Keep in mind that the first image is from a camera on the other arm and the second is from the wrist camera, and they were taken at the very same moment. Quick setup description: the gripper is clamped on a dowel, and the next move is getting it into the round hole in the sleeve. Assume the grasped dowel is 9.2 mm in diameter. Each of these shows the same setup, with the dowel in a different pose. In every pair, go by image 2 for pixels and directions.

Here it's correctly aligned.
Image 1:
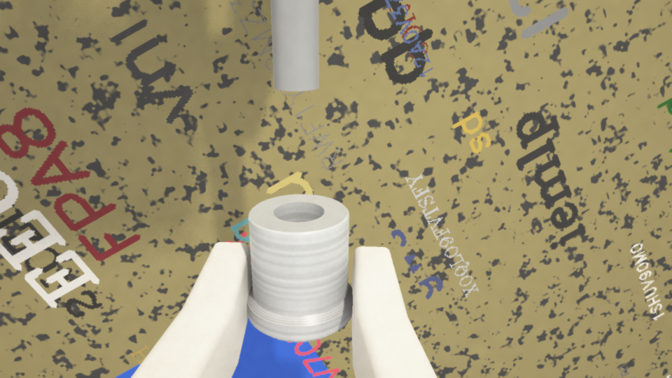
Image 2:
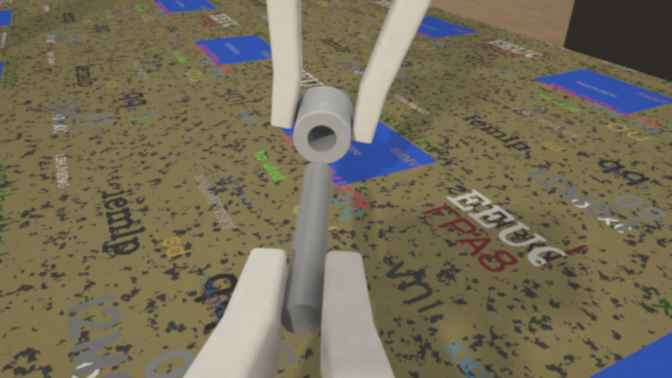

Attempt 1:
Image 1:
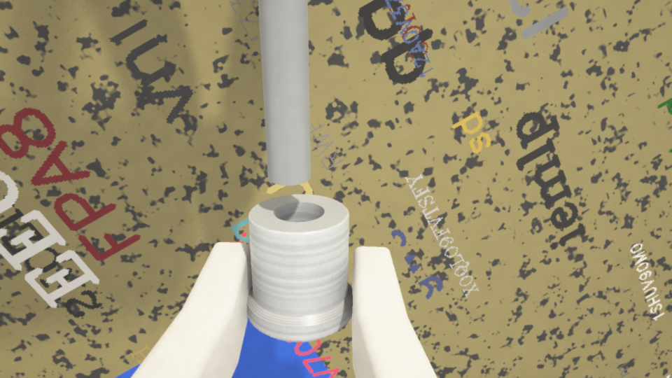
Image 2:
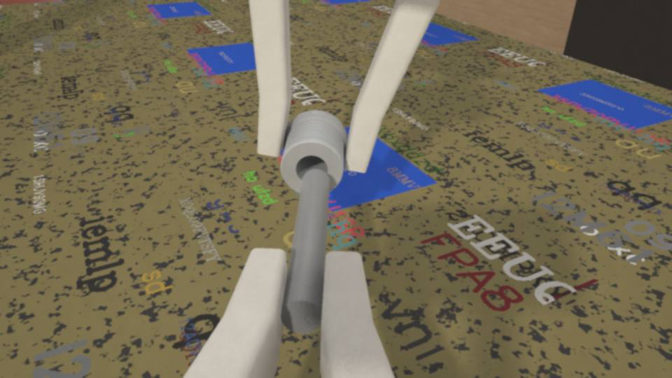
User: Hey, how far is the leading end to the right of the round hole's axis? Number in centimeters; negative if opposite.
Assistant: +0.2
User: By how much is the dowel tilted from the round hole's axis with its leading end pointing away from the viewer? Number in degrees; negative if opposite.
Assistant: +3.4
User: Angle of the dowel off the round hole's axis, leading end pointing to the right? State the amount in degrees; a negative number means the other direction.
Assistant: -0.3
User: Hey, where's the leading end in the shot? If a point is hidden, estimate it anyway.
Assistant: [315, 181]
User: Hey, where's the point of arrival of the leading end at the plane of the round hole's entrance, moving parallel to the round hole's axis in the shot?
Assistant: [317, 169]
